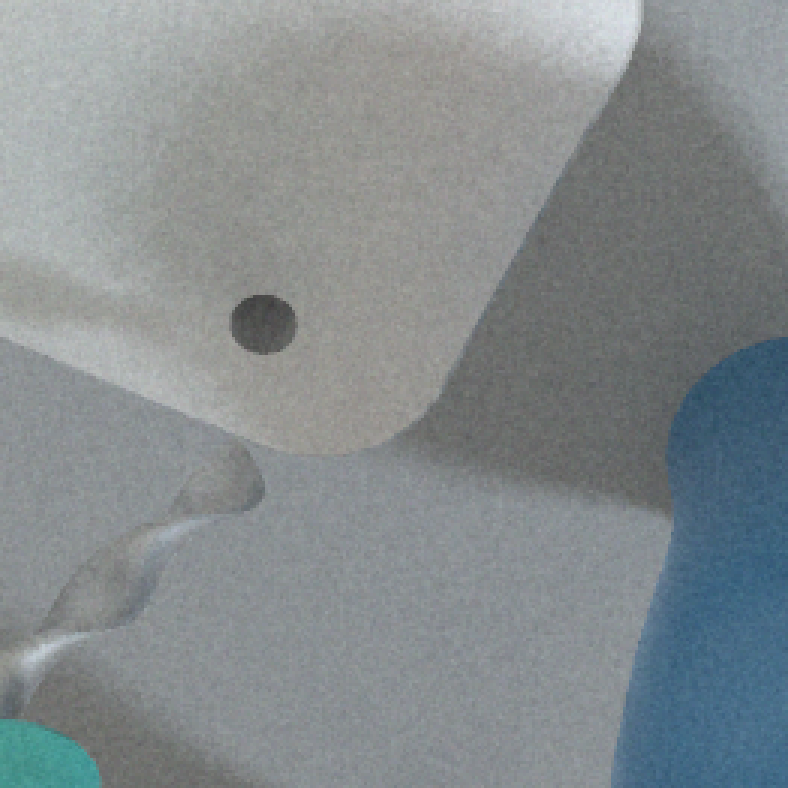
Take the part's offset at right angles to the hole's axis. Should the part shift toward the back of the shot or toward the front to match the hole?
Toward the front
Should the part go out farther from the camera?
No
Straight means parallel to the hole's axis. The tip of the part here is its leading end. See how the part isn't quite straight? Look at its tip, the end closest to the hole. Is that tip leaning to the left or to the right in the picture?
Right
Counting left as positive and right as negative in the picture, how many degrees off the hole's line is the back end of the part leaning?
32.2°
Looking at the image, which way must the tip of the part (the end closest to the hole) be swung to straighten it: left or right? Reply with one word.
left
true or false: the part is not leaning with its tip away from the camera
true
